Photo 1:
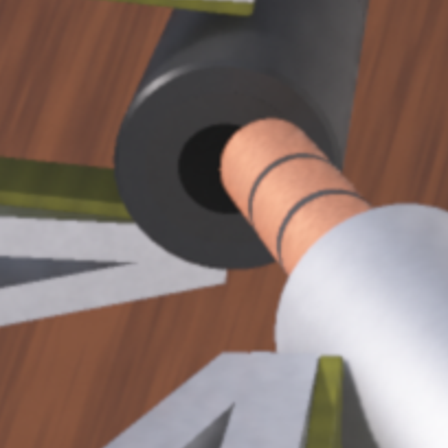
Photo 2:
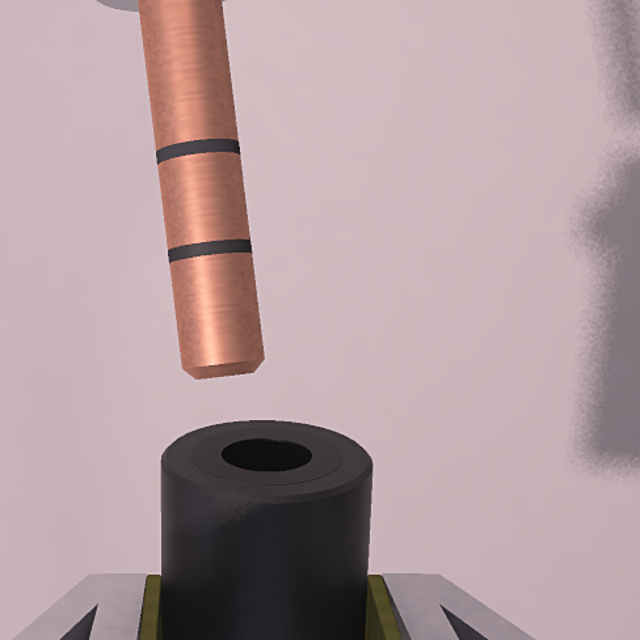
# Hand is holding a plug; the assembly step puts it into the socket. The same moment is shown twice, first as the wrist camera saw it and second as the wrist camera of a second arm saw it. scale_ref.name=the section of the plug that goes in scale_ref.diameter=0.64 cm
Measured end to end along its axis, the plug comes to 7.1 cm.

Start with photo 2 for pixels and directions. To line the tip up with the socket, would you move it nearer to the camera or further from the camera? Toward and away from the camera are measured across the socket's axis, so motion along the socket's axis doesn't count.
nearer
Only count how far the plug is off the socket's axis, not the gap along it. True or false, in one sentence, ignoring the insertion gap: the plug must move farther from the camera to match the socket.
False, it must not move farther from the camera.
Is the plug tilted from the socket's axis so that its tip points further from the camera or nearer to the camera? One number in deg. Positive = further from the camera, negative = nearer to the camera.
-18
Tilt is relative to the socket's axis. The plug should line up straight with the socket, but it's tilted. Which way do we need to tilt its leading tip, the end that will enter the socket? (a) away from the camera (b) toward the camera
a
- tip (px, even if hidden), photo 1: (265, 161)
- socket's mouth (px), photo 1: (226, 169)
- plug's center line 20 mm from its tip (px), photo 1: (345, 259)
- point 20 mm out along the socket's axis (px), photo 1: (188, 295)
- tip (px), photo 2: (224, 376)
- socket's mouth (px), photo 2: (266, 455)
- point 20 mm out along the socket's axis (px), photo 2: (271, 189)
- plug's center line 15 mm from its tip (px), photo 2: (201, 180)
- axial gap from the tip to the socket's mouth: 5 mm
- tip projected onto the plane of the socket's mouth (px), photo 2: (224, 441)
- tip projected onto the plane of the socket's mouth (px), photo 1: (272, 132)
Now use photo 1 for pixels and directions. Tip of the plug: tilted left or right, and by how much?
Left by 17°
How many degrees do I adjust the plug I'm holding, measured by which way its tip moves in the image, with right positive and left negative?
17°
